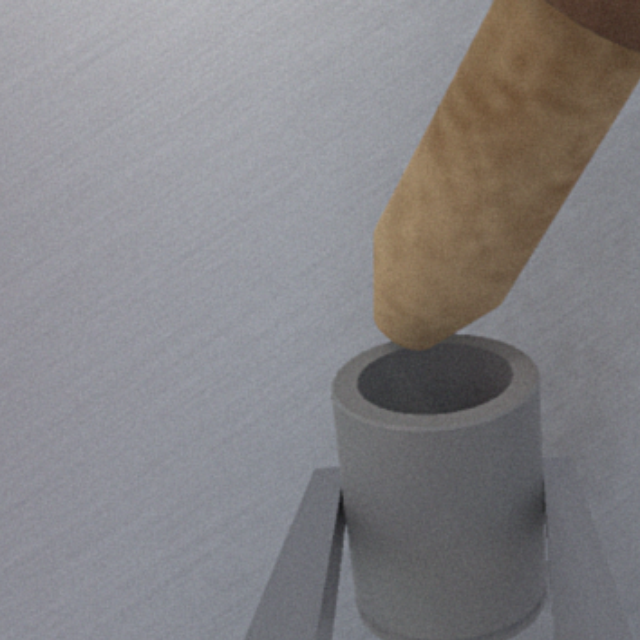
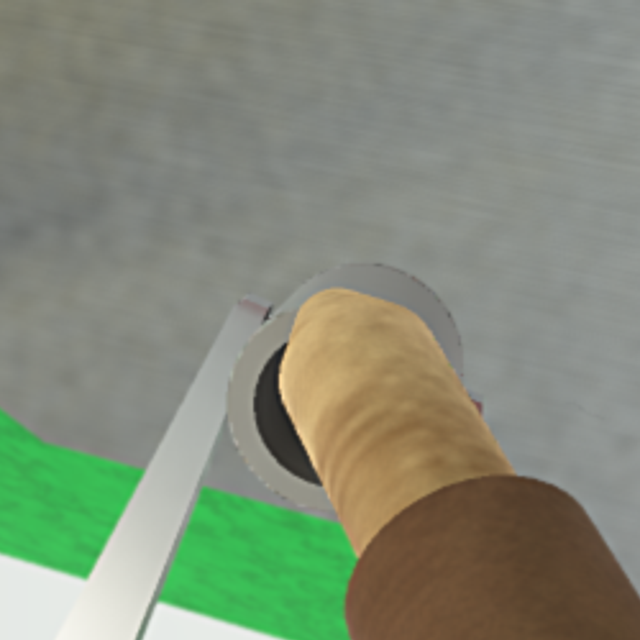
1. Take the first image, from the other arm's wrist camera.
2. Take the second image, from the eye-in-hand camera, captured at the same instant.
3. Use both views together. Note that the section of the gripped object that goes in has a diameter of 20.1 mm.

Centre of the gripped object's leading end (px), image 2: (332, 321)

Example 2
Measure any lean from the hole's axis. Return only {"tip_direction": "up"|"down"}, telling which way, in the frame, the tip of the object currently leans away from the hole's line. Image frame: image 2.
{"tip_direction": "up"}

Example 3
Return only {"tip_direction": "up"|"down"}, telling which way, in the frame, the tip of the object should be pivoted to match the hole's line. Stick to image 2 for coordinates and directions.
{"tip_direction": "down"}
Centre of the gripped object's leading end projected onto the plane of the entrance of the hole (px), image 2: (335, 318)

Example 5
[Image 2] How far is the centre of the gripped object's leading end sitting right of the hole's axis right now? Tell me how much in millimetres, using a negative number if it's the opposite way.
0.7
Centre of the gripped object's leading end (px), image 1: (404, 326)
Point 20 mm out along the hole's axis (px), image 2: (313, 444)
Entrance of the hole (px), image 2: (335, 409)
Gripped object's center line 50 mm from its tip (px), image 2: (457, 554)
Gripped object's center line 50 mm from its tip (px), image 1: (575, 25)
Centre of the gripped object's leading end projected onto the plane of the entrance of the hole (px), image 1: (406, 343)

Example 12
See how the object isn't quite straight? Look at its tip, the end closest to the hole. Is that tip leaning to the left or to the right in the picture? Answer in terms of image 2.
Left
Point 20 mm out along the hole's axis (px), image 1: (424, 238)
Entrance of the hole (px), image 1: (435, 377)

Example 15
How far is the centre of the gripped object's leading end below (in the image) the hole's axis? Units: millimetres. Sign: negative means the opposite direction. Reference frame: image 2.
-12.0

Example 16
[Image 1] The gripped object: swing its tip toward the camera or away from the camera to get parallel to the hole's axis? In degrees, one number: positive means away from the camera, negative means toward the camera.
-14

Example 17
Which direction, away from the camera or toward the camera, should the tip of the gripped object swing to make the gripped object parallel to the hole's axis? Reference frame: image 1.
Toward
